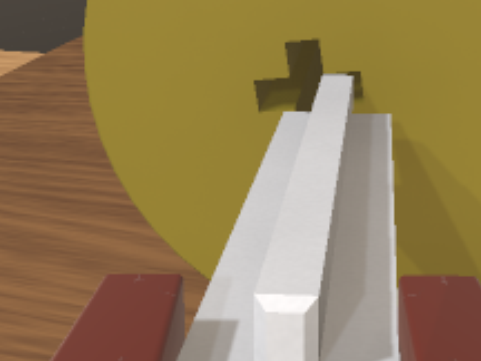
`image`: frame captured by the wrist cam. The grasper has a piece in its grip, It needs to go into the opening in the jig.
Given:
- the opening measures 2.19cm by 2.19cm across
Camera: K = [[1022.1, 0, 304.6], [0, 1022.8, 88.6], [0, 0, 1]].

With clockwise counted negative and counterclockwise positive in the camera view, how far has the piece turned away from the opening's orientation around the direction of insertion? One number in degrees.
-7°
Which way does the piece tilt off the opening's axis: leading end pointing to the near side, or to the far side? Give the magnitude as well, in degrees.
far side, 9 degrees
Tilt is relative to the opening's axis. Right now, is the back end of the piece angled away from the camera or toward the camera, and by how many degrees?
Toward the camera, 9 degrees
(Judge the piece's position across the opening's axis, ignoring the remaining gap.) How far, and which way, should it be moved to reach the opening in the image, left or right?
7.3 mm left
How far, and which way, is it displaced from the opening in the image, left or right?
7.3 mm right
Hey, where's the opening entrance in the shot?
(309,91)
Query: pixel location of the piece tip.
(337,125)
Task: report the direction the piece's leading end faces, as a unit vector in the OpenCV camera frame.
[0.07, -0.20, 0.98]
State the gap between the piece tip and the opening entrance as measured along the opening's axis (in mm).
8.3 mm
